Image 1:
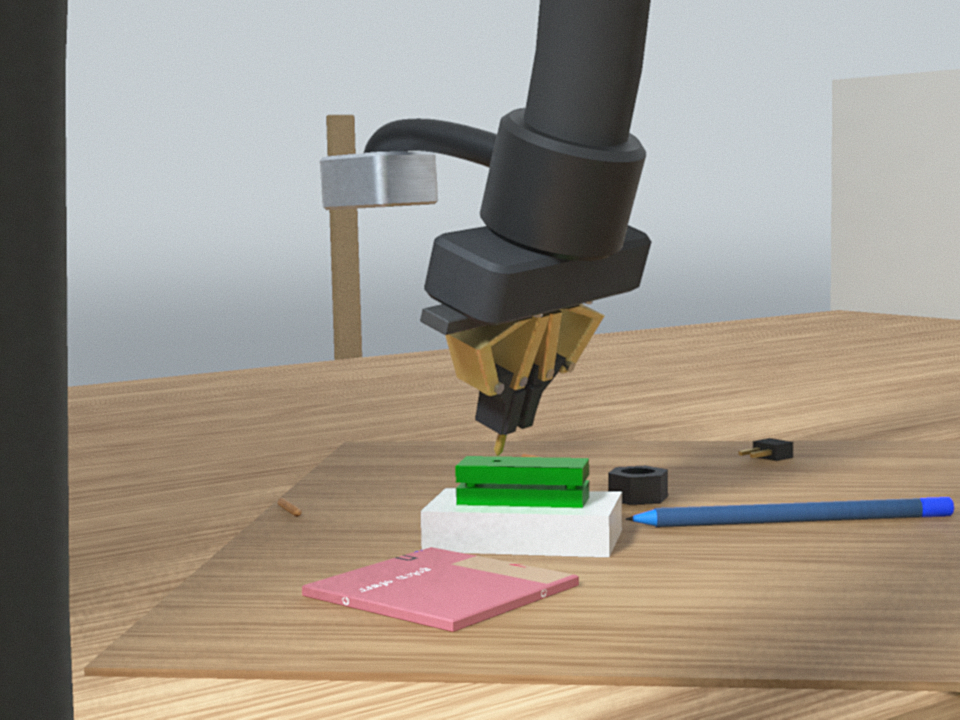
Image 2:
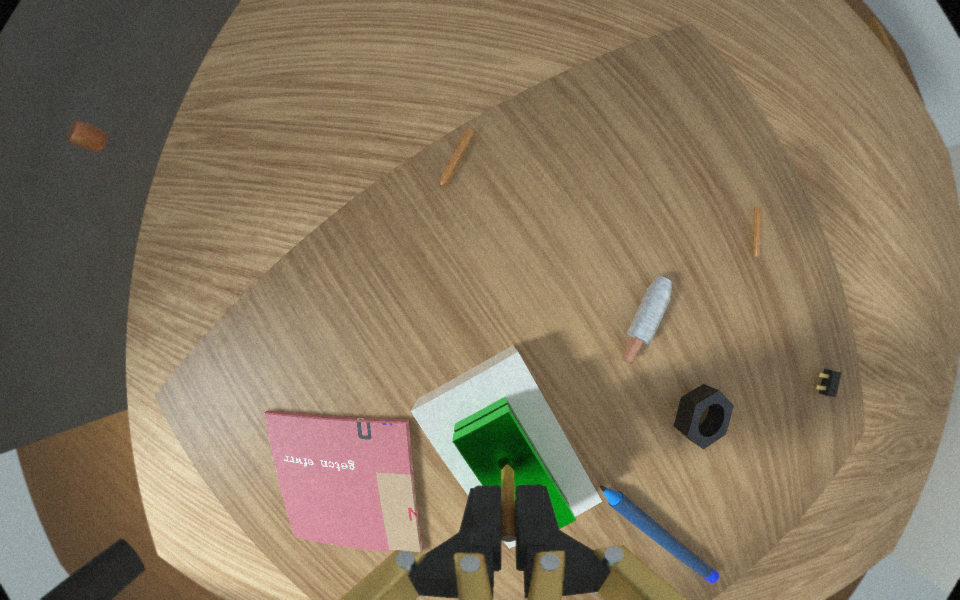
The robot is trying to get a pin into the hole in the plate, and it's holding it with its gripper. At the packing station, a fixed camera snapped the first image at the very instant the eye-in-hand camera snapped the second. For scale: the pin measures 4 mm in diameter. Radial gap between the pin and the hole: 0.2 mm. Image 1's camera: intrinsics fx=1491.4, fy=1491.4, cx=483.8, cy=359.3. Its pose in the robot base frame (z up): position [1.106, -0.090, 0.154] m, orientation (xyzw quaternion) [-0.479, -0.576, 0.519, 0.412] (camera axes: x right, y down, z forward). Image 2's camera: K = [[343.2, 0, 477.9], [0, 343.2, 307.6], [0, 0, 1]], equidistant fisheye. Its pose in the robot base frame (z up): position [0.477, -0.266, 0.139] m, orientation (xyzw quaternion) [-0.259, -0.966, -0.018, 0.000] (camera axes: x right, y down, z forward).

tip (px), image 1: (497, 455)
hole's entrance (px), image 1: (496, 461)
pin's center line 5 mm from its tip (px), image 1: (499, 444)
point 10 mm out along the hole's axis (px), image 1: (496, 437)
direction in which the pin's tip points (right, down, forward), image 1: [-0.21, 0.90, 0.39]
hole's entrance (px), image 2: (504, 463)
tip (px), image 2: (507, 466)
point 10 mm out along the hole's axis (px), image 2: (507, 477)
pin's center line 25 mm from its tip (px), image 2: (508, 530)
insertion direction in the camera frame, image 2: [-0.01, -0.03, 1.00]
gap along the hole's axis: 2 mm
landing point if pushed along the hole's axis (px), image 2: (506, 462)
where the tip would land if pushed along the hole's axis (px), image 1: (497, 460)

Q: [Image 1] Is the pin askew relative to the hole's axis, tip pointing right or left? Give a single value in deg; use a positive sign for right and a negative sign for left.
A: -13

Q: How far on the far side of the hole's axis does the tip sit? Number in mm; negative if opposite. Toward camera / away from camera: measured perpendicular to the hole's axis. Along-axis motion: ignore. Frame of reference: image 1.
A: +1

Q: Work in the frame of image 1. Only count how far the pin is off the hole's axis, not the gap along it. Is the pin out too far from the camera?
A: Yes

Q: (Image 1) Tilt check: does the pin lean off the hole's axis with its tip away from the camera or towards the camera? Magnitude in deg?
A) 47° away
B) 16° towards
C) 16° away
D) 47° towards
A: C

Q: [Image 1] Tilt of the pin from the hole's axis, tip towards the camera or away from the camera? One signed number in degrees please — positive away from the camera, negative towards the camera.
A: +16

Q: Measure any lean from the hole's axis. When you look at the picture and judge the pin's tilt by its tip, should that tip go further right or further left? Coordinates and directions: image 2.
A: The tip should go further left.
